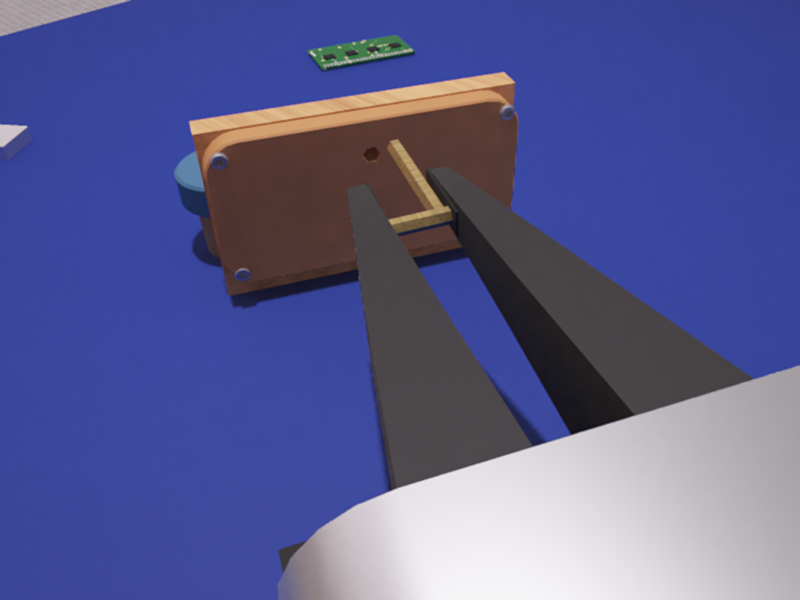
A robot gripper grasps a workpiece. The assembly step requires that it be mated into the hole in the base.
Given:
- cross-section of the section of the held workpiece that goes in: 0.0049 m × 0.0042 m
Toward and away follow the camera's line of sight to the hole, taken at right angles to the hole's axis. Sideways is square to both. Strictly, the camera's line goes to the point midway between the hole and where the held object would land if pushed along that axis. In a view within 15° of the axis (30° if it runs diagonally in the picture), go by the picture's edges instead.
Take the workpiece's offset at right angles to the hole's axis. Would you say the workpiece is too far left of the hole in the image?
No

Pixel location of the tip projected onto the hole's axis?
[385, 178]

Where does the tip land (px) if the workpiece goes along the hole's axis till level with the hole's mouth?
[379, 123]

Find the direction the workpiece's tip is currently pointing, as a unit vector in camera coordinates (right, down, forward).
[-0.30, -0.61, 0.74]

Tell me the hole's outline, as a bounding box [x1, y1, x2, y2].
[364, 147, 379, 161]

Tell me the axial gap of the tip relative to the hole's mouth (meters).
0.016 m

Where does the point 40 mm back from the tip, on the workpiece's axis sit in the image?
[438, 213]

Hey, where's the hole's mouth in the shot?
[371, 154]

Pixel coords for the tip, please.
[394, 146]

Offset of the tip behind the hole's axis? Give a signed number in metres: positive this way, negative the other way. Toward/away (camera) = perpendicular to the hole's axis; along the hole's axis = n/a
-0.008

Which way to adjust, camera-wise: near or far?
Far.

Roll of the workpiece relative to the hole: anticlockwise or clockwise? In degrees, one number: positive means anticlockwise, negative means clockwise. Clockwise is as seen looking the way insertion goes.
2
